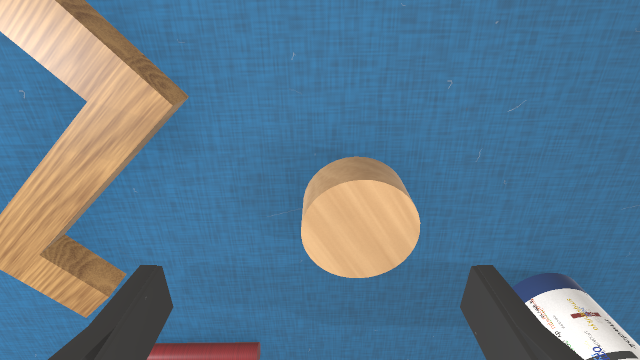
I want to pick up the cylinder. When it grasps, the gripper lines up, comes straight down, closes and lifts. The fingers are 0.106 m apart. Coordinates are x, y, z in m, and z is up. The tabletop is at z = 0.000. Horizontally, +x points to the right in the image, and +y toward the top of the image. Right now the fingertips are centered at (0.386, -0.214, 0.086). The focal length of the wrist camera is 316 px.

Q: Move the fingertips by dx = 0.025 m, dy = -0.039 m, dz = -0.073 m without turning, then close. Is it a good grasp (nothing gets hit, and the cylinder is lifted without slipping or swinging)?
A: Yes
